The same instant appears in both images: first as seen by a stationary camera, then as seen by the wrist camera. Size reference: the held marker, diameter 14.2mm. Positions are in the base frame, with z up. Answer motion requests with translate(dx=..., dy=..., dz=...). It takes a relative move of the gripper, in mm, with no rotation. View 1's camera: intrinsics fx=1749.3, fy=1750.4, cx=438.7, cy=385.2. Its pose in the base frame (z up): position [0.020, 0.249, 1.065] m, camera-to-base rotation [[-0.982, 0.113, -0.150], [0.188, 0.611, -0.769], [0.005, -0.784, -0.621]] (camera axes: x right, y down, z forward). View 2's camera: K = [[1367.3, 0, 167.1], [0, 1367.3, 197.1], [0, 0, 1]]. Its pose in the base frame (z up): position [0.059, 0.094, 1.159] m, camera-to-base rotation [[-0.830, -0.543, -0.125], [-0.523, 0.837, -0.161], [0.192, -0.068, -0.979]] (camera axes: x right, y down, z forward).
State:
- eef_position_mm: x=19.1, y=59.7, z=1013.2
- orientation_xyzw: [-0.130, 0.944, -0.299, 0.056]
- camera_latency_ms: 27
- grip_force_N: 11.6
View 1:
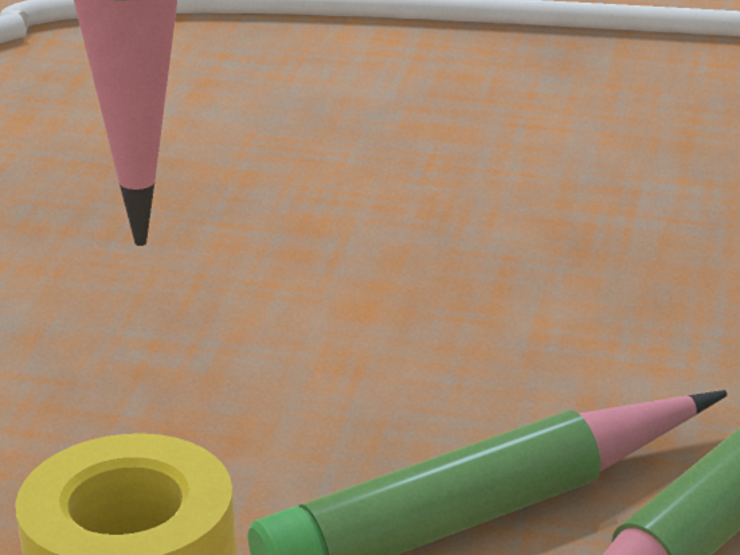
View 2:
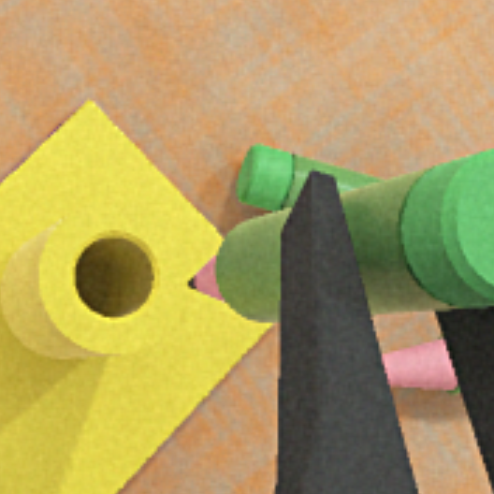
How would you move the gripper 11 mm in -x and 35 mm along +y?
translate(dx=-11.0, dy=35.0, dz=0.0)
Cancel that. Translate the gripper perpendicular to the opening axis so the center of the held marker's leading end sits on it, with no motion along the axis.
translate(dx=5.3, dy=-1.2, dz=0.0)
